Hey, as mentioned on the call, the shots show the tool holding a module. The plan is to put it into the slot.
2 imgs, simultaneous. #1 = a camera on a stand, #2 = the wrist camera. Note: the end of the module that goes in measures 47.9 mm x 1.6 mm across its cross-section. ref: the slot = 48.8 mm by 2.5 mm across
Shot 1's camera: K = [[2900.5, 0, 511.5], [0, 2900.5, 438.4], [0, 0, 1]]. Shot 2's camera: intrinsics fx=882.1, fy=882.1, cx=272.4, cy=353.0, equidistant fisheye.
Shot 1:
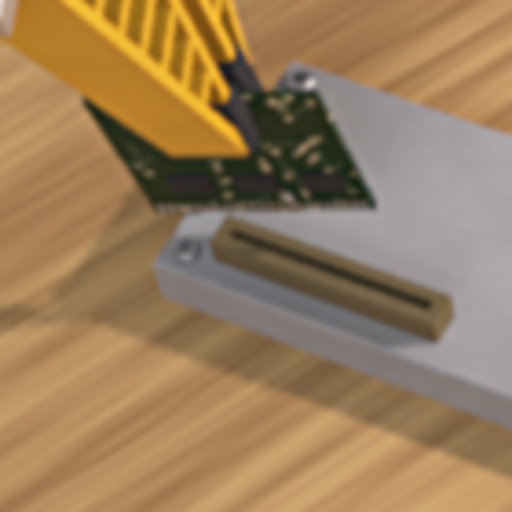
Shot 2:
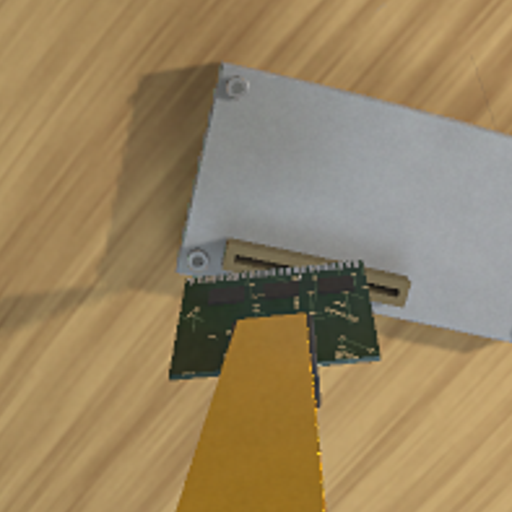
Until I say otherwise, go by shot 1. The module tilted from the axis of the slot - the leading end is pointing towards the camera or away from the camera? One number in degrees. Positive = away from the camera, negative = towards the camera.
7

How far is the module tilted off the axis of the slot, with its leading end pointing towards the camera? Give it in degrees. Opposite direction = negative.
-7

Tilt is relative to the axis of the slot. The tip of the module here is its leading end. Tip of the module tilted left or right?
Right

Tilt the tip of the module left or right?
Left

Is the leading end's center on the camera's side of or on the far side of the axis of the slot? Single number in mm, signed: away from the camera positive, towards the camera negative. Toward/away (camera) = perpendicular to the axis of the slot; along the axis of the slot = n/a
10.7

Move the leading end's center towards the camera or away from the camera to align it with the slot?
Towards

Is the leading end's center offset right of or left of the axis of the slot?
Left

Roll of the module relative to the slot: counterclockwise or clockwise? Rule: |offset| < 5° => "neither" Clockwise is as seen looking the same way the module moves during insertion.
Counterclockwise

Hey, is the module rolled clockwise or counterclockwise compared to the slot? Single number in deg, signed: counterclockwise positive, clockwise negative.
21
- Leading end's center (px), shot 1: (266, 208)
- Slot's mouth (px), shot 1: (328, 268)
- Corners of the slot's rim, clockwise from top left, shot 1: (232, 227), (433, 301), (428, 310), (226, 236)
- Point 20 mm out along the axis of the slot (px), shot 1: (315, 210)
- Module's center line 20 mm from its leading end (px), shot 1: (238, 162)
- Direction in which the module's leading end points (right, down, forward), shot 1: [0.20, 0.40, 0.90]
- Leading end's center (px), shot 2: (274, 271)
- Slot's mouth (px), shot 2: (318, 276)
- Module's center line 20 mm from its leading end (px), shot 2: (274, 308)
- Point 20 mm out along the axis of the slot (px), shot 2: (327, 299)
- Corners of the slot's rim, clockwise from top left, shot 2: (235, 254), (400, 289), (397, 297), (233, 263)
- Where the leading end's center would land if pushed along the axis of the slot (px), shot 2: (271, 259)
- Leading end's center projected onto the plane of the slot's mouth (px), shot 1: (274, 240)
